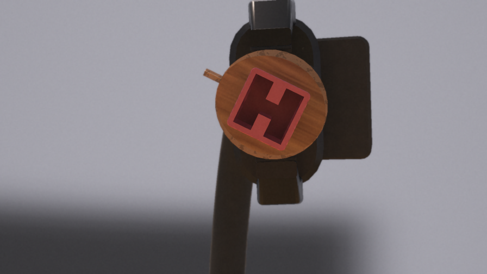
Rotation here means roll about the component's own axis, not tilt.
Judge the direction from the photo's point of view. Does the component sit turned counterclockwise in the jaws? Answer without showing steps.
No
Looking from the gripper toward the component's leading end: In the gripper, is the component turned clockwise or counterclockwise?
Counterclockwise
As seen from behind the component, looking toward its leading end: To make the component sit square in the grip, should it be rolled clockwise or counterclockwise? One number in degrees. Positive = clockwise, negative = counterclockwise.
28
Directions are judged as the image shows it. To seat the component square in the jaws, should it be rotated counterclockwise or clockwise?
Counterclockwise
